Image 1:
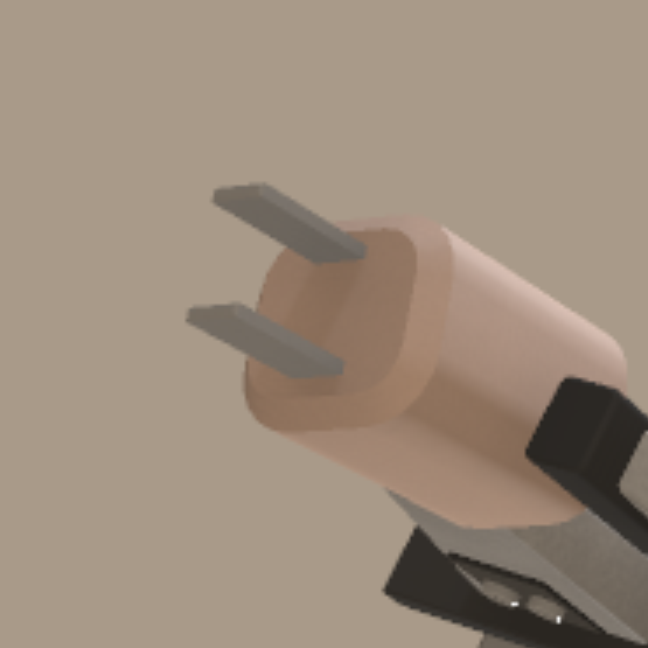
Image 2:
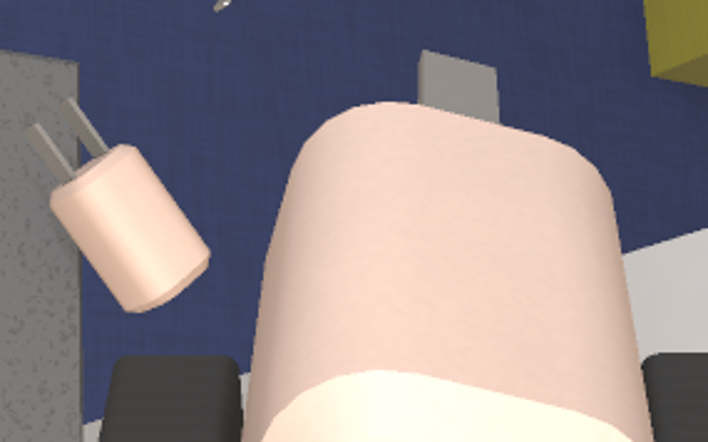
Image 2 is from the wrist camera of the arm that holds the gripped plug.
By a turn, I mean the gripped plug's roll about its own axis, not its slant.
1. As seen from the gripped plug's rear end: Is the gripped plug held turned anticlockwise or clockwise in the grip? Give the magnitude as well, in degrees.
Clockwise, 16.6°
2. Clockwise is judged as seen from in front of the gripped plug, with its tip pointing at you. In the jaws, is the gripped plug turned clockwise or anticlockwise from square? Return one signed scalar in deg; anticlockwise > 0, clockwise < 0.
16.6
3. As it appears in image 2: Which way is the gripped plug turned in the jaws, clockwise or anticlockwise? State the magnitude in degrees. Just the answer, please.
Clockwise, 16.6°
